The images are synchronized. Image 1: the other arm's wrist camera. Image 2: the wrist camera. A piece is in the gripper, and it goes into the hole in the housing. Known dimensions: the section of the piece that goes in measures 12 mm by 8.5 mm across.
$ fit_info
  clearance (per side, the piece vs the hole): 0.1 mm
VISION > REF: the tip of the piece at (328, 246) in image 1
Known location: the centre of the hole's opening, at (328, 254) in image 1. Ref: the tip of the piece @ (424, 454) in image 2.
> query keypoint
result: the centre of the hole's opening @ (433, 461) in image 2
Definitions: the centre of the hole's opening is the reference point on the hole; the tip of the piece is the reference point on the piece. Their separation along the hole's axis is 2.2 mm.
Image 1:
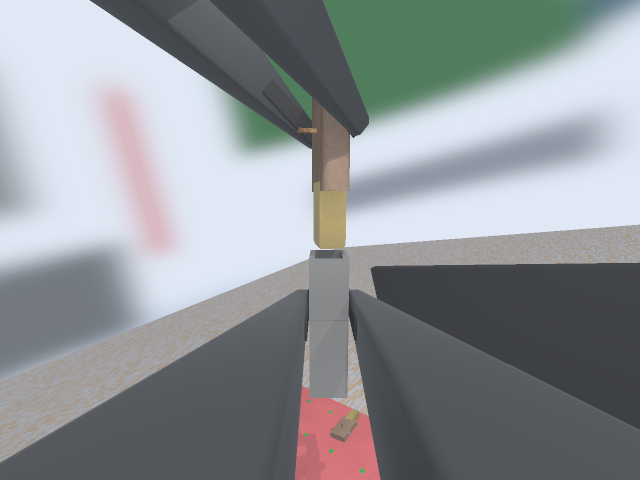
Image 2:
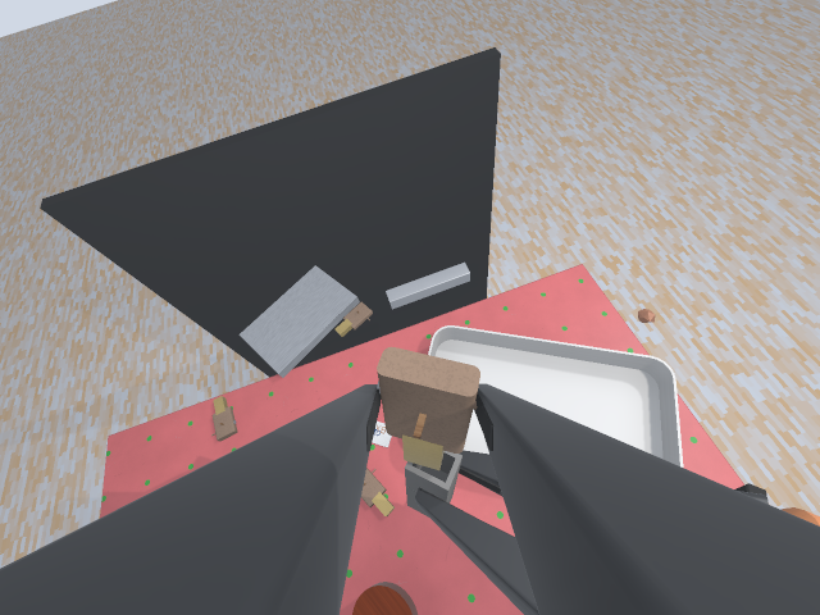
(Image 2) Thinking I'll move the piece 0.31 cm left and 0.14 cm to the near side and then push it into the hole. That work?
No. That move goes the wrong way. Twist the piece 10 deg clockwise, as seen from its rear end. Move the piece 0.31 cm right and 0.14 cm to the near side. Then guide it straight in.

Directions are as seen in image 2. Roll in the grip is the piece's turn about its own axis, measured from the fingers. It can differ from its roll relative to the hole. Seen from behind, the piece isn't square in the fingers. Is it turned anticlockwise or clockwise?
clockwise

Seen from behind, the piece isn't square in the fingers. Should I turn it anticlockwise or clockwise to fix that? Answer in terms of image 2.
anticlockwise

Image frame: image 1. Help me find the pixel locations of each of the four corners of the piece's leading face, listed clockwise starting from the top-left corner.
(315, 243), (336, 243), (343, 248), (320, 249)

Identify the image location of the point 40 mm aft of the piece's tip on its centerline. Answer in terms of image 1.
(329, 123)

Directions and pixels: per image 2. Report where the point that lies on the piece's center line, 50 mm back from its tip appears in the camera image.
(428, 374)

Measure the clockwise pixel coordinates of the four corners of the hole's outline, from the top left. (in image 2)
(423, 442), (455, 458), (445, 482), (411, 465)

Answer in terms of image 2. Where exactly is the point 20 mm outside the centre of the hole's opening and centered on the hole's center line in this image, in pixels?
(436, 437)

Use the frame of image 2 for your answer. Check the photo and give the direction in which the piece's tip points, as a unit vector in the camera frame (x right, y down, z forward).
[0.01, 0.66, 0.75]

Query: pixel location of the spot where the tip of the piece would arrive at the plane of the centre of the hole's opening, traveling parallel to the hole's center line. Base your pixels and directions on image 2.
(424, 456)

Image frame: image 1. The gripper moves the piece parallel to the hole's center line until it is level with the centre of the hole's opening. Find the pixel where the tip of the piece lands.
(328, 252)
